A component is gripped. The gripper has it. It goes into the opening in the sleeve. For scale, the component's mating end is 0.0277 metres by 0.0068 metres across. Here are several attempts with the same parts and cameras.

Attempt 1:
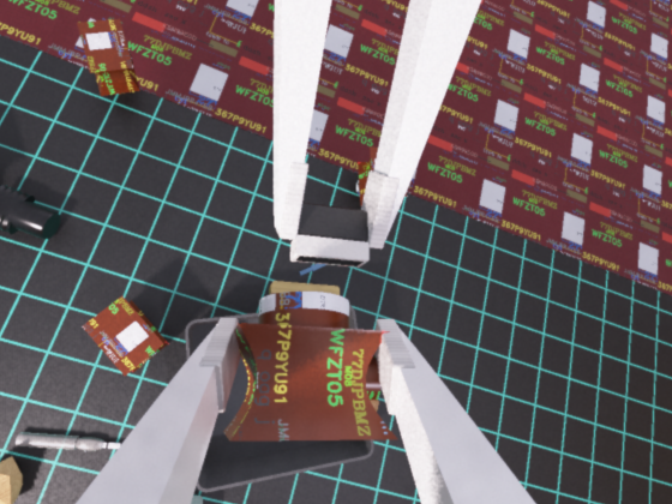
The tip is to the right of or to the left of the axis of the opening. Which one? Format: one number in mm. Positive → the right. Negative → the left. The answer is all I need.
-10.4
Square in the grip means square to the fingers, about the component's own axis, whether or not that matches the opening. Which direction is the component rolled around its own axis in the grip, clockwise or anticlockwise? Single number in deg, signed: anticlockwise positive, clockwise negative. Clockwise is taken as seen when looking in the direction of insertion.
-15
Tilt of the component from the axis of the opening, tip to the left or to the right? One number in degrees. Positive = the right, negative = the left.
-1
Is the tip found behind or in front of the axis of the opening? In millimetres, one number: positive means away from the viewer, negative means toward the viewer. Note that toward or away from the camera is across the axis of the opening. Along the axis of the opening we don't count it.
-6.8

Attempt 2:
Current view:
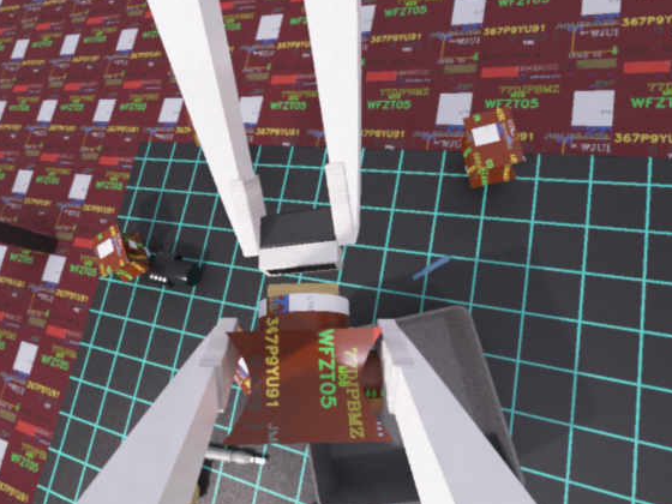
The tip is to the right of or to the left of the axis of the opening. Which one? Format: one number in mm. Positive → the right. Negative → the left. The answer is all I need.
+0.7
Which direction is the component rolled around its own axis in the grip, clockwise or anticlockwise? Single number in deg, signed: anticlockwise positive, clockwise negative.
0
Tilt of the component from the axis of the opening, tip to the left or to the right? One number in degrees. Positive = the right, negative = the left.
-1
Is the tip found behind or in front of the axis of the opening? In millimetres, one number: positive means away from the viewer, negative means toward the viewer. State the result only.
+2.2

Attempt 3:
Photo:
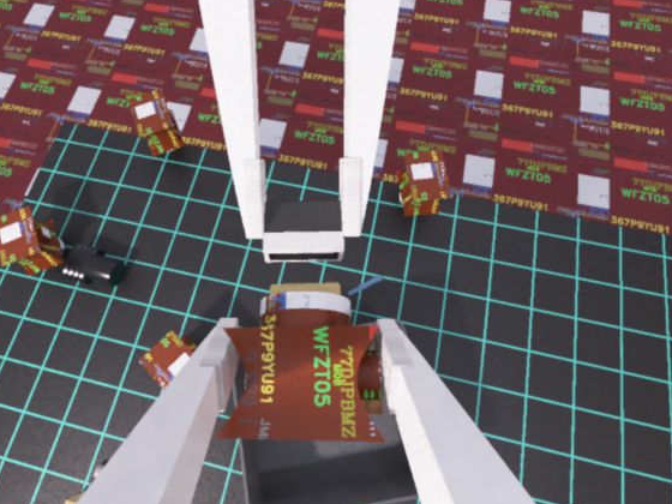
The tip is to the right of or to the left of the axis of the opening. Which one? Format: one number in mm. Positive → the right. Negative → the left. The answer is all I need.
+0.6
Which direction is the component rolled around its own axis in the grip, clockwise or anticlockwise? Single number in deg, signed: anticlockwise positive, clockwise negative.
+7
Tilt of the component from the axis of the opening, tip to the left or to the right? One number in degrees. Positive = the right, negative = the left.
+1
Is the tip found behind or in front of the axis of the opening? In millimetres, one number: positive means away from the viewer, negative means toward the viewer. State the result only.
+3.4

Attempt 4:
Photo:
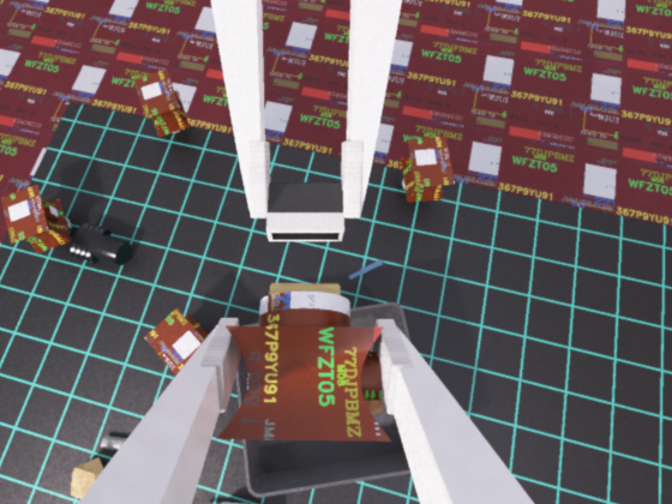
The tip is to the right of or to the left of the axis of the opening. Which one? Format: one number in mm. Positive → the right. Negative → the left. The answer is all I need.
0.0
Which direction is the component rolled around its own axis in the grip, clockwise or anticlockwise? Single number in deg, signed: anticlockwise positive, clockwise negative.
0
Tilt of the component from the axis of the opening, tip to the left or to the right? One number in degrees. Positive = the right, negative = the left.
0
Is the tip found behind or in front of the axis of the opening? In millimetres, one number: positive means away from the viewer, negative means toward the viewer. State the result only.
0.0

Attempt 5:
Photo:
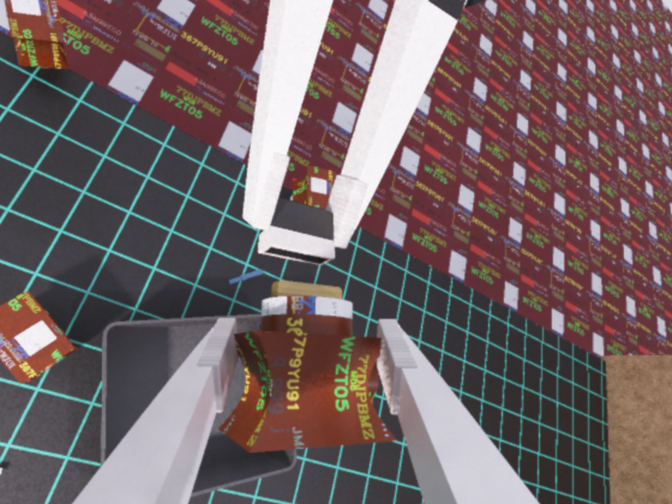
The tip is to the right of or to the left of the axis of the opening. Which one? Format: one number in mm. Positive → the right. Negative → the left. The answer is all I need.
+4.4
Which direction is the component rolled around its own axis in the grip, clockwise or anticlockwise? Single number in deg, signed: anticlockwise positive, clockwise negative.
-26
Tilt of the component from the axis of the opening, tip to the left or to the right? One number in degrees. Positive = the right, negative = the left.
+1
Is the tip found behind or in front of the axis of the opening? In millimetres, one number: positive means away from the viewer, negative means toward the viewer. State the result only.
-9.5

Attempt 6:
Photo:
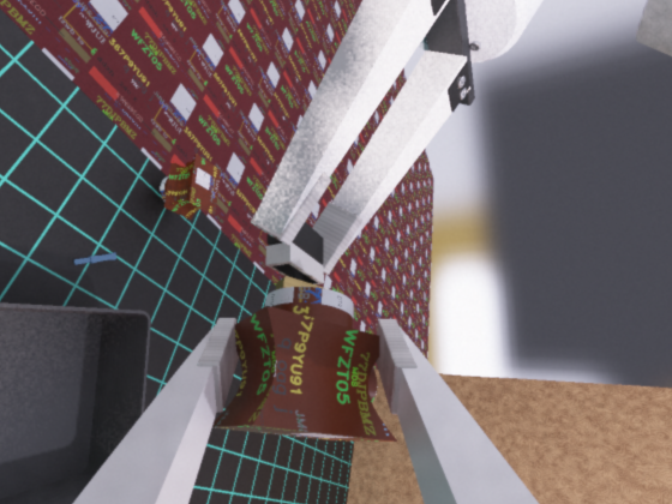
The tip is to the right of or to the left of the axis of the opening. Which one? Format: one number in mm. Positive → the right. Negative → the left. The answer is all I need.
+5.6
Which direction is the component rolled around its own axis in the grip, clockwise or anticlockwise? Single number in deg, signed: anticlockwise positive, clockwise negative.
-32
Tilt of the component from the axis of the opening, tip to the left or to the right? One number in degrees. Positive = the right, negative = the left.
+4
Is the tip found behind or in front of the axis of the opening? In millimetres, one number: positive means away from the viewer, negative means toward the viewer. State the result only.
-3.2

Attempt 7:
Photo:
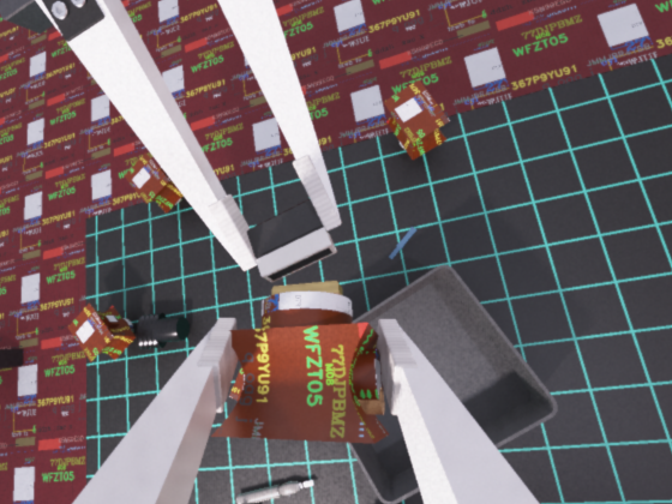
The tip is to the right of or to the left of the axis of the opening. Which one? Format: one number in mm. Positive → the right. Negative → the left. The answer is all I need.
-0.6
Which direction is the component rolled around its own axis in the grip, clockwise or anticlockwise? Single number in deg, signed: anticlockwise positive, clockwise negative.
+18
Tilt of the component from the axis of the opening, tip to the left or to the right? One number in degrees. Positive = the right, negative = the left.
+20
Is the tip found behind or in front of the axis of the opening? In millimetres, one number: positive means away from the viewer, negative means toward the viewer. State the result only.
-2.3
